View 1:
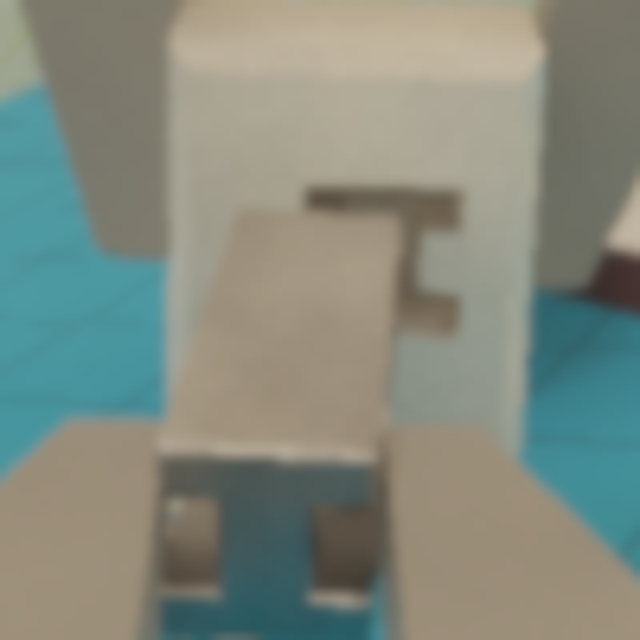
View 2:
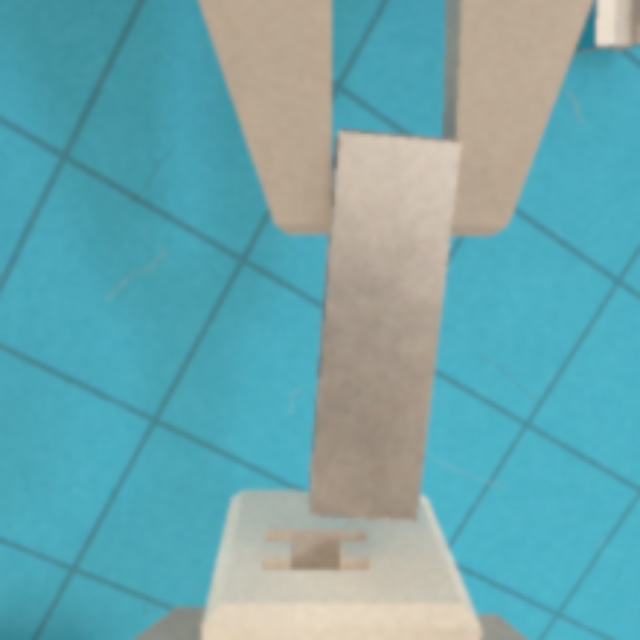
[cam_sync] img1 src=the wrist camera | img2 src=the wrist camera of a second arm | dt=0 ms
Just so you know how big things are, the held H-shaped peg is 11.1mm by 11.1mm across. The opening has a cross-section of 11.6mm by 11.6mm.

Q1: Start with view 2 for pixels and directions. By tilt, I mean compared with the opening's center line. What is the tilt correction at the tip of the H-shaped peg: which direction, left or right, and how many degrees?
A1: Right, 3°
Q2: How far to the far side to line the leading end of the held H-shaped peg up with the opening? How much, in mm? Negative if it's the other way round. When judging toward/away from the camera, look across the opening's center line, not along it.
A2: +0.1
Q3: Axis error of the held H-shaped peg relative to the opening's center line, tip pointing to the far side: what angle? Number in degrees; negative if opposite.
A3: +1
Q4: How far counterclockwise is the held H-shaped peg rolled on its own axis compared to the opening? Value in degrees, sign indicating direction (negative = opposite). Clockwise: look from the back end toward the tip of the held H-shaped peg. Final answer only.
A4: 0
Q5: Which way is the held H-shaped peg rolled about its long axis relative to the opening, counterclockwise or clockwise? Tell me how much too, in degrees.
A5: 0°
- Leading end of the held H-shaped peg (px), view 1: (316, 287)
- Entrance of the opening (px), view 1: (382, 262)
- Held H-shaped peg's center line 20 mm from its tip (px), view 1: (293, 407)
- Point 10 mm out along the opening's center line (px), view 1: (385, 315)
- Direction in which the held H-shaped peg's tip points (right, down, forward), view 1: [0.04, -0.28, 0.96]
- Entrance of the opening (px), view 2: (316, 548)
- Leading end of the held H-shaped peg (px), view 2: (359, 500)
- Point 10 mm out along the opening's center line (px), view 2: (317, 462)
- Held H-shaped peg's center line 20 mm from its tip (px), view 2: (377, 317)
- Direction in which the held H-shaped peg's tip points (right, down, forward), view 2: [-0.09, 0.95, 0.30]
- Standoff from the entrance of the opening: 5.8 mm
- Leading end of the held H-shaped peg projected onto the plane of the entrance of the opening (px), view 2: (358, 550)
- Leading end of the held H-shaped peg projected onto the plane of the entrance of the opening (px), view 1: (317, 256)
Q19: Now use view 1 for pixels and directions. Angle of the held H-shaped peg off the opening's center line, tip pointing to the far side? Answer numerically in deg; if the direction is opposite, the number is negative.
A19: +1
